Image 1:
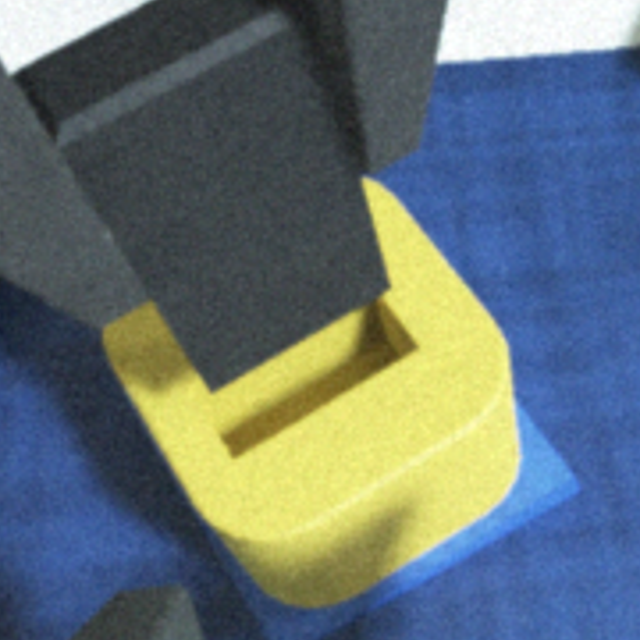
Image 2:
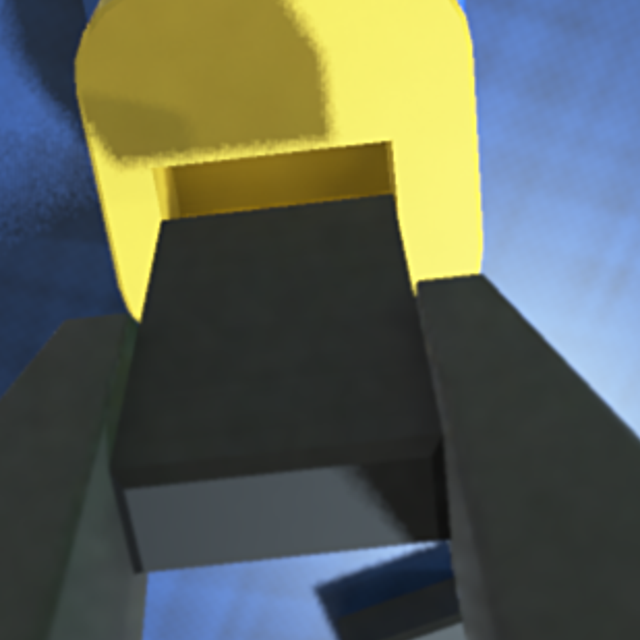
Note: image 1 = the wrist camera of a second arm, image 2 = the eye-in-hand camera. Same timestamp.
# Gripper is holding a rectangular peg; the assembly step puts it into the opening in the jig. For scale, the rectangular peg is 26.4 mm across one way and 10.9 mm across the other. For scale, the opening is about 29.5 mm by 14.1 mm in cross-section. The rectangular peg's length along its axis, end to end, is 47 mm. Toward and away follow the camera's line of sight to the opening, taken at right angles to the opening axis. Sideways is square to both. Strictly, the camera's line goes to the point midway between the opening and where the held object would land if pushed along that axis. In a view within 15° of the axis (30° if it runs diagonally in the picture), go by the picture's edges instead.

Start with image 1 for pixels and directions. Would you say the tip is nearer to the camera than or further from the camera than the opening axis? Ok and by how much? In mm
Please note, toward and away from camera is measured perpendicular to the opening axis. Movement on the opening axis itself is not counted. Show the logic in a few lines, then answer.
Image 1: tip at [284, 317], opening at [303, 367]
Image 2: tip at [282, 244], opening at [278, 205]
Let g be the gap along the axis, d the offset away from image 1's camera, and s the offset to the right in image 1
s ≈ 0.4 mm
In image 1 it looks 6.7 mm out along the axis: 0.55 g + 0.83 d = 6.7
In image 2 it looks 4.5 mm out along the axis: 0.43 g - 0.9 d + 0.02 s = 4.5
Solving: g = 11.5 mm, d = 0.5 mm
Final answer: 0.5 mm further
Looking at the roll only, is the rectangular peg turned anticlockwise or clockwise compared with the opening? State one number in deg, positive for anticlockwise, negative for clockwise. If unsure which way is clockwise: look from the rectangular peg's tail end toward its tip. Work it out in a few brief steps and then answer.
Across its tip, its midline runs from [202, 364] to [365, 270]
Matched to the opening, that would run from [202, 364] to [365, 270]
So it's rolled about 0°
Final answer: 0
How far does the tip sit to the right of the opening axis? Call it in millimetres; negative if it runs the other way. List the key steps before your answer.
Tip at [284, 317], opening at [303, 367]
Gap along the axis ≈ 11.4 mm
Pushed straight in, it lands at [305, 363]
Its miss has a component of 3.3 px to the right
Scale that way ≈ 7.36 px/mm
Offset = 3.3 / 7.36 = 0.4 mm
Final answer: +0.4
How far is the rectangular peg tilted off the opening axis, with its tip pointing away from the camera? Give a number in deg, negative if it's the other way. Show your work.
If it were straight, the rectangular peg would be seen about 36° from end-on
It's seen about 36° from end-on
Its tail end leans 36 - 36 = 0°
Final answer: 0
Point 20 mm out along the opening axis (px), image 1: [265, 282]
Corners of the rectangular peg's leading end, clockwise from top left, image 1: [187, 341], [348, 248], [381, 292], [217, 388]
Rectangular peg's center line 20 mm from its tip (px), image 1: [241, 218]
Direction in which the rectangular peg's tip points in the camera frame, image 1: [0.09, 0.41, 0.91]
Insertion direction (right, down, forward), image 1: [0.09, 0.41, 0.91]
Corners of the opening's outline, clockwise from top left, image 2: [151, 168], [392, 140], [401, 242], [171, 268]
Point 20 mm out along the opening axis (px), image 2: [278, 285]
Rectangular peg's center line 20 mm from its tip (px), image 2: [283, 337]
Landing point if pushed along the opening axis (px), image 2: [282, 202]
